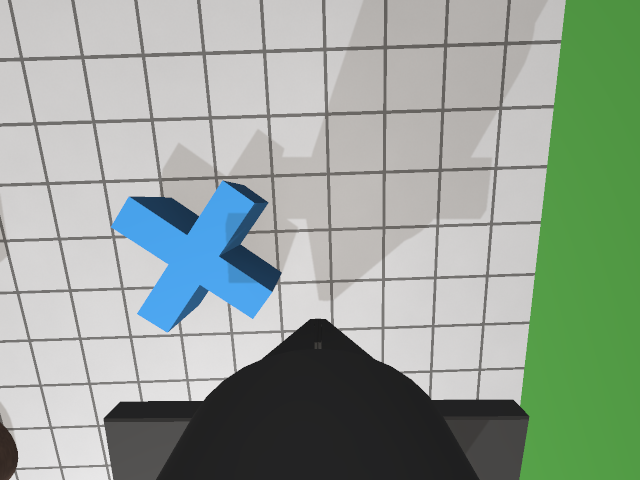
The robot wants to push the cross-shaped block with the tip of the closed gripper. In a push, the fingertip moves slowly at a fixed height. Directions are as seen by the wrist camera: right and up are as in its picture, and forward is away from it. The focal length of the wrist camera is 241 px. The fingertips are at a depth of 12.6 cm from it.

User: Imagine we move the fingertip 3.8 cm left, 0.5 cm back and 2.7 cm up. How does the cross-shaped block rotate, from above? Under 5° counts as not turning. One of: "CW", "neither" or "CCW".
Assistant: neither

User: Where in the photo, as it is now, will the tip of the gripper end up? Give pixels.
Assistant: (243, 273)

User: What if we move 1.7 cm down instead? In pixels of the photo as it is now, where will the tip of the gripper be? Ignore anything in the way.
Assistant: (317, 357)

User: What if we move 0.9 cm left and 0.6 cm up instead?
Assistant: (300, 313)

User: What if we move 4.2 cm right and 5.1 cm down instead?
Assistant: (397, 422)
